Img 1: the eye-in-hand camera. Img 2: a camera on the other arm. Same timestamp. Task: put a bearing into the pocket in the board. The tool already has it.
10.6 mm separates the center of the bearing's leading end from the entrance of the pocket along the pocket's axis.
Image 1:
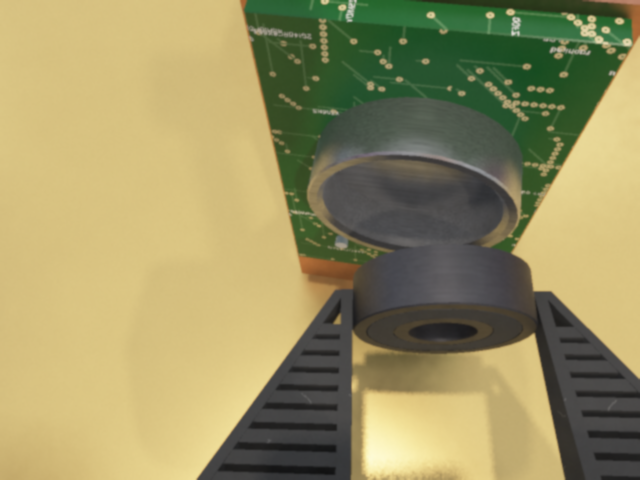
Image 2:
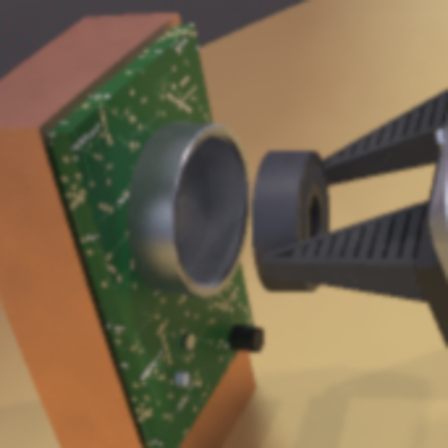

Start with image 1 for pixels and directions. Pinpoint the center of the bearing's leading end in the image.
(439, 279)
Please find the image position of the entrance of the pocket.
(409, 213)
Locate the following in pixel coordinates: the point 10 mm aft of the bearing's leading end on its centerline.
(442, 327)
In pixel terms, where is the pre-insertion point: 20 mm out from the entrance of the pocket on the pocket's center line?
(397, 305)
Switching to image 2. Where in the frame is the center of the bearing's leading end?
(271, 221)
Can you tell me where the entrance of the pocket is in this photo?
(215, 210)
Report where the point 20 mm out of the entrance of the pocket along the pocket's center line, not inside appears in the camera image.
(291, 216)
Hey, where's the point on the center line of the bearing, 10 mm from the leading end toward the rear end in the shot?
(310, 221)
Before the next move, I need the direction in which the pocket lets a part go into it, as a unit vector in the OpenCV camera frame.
[-0.94, -0.16, 0.30]
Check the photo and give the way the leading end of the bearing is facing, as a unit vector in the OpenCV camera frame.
[-0.98, -0.06, 0.19]
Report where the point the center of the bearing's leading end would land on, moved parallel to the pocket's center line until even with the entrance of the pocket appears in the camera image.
(233, 218)
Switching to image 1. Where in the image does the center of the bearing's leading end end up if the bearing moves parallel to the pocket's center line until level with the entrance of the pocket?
(444, 233)
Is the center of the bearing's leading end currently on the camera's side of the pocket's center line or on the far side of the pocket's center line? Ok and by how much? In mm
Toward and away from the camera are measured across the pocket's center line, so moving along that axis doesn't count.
far side, 7.5 mm
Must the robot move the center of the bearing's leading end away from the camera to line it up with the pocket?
no
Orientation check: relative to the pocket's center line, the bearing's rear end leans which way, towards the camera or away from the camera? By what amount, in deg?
away, 1°
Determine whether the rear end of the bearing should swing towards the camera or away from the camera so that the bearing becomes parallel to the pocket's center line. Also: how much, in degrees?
towards, 1°
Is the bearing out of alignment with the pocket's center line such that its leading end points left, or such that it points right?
left
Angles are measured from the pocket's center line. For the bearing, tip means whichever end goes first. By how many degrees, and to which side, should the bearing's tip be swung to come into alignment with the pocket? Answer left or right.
9 degrees, right
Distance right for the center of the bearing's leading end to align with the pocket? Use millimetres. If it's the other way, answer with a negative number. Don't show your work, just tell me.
-7.6
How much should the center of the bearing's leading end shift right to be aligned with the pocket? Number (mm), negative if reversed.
-7.6
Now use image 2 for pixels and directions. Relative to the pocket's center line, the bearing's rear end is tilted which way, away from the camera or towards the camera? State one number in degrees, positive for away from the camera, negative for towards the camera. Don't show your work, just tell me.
8
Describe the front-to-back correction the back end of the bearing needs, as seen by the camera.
Leaning toward the camera
